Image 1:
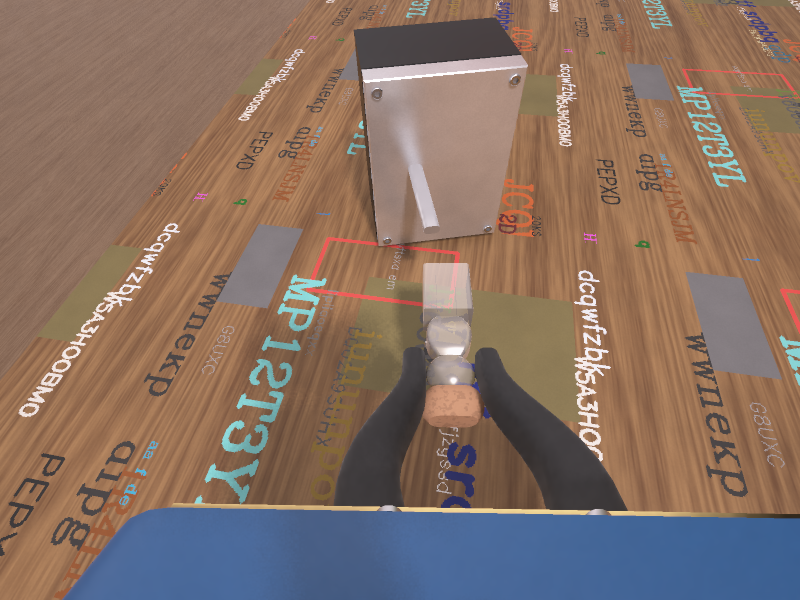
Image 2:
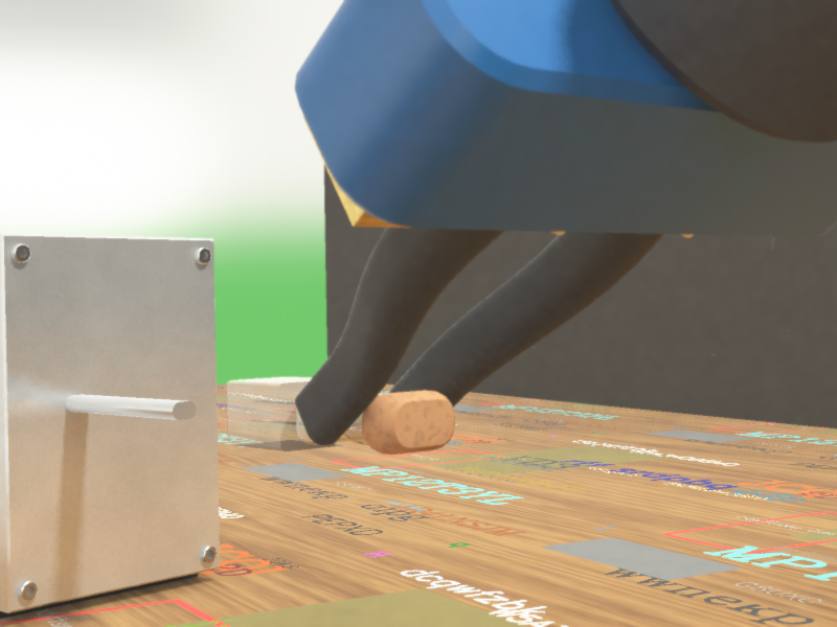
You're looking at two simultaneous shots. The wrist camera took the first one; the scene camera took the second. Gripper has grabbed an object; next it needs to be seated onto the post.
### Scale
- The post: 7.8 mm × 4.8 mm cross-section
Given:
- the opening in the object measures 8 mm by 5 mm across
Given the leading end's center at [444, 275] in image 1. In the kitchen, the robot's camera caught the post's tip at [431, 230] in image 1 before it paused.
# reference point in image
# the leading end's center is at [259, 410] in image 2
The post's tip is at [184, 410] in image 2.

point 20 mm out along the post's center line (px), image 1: [440, 261]
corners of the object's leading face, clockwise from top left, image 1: [422, 262], [469, 262], [465, 287], [422, 287]
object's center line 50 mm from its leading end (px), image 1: [450, 381]
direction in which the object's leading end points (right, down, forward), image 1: [0.02, -0.79, 0.62]
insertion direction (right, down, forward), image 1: [-0.14, -0.78, 0.60]
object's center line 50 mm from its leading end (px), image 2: [382, 420]
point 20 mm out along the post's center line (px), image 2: [234, 413]
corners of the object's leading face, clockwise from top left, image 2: [225, 380], [290, 376], [292, 439], [227, 445]
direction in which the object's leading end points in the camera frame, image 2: [-0.63, 0.02, 0.78]
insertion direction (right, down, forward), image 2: [-0.75, 0.01, 0.66]
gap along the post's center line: 29.5 mm
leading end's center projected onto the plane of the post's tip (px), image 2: [184, 405]
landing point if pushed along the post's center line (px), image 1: [432, 228]

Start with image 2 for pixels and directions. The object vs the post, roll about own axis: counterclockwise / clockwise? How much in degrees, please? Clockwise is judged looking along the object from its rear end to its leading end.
0°

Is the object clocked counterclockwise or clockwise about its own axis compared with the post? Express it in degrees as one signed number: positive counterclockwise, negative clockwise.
0

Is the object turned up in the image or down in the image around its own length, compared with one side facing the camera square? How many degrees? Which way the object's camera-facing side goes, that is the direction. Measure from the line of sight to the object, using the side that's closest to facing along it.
down, 8°

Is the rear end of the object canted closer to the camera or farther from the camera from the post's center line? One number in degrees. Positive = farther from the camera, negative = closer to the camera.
-9

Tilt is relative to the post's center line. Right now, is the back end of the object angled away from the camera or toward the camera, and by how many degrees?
Toward the camera, 9 degrees
